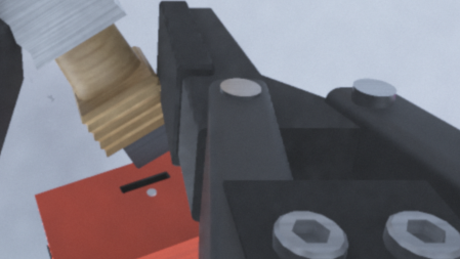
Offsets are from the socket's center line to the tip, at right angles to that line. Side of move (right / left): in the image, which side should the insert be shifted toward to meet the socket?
Left
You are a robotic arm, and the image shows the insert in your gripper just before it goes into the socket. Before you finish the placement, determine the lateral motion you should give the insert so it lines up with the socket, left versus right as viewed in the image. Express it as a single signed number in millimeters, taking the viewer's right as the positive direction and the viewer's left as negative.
-3.9 mm
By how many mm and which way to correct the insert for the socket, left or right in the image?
3.9 mm left
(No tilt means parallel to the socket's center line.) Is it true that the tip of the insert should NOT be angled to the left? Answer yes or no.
no
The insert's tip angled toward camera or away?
away
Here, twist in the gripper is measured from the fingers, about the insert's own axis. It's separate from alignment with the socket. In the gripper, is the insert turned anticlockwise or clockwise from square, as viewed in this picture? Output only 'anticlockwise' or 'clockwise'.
anticlockwise
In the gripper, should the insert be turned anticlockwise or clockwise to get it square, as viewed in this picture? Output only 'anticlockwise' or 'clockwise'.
clockwise
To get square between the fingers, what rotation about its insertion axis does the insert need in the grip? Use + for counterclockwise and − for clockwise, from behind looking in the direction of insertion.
-13°
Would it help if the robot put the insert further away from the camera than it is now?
Yes
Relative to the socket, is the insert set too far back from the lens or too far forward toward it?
Too far forward toward the lens, 8.0 mm.
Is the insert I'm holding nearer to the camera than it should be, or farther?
It's nearer than it should be.
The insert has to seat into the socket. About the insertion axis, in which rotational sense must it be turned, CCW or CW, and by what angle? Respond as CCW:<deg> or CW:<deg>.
CCW:6
